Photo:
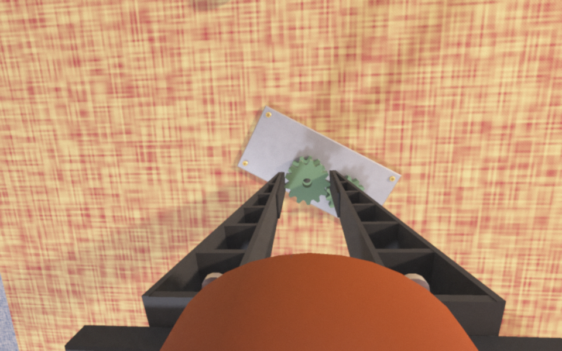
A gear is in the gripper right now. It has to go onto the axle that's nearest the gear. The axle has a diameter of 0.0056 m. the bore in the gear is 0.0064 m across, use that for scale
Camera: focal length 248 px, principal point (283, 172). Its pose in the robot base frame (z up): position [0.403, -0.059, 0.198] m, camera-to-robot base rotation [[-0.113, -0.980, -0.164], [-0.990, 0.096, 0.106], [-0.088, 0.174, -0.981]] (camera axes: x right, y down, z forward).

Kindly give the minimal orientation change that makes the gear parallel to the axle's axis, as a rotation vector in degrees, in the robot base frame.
[0, 0, 0]
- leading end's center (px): (307, 180)
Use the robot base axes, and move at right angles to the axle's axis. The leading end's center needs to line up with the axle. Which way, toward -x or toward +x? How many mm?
0.6 mm -x
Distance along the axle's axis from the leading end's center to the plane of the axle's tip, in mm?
Hard to tell from nearly end-on: about 5 to 24 mm. A look from the side would help.
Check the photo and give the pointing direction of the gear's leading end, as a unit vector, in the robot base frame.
[0.00, 0.00, -1.00]
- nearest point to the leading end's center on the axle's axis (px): (307, 181)
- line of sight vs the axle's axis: 12°
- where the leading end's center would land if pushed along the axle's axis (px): (306, 178)
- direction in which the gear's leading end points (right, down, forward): [0.09, -0.17, 0.98]
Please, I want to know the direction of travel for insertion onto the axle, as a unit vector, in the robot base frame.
[0.00, 0.00, -1.00]
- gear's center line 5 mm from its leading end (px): (307, 182)
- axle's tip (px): (307, 179)
